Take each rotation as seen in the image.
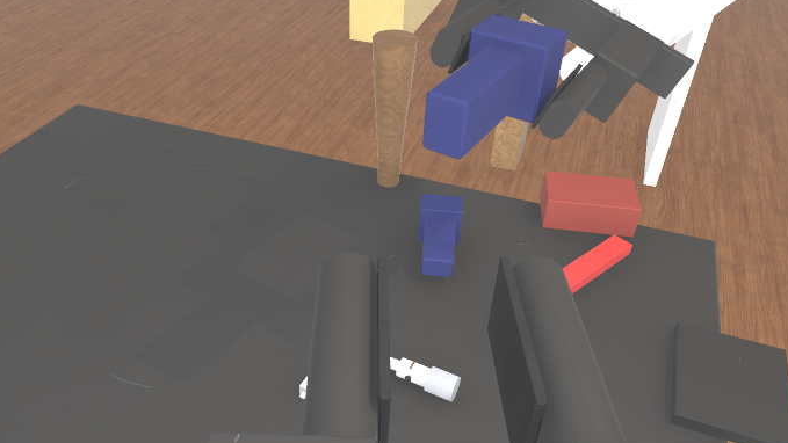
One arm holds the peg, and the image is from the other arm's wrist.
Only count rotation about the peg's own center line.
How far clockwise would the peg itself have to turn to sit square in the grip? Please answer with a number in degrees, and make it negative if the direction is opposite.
20
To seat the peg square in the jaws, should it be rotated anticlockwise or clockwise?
Clockwise
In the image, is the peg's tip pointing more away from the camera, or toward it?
Toward
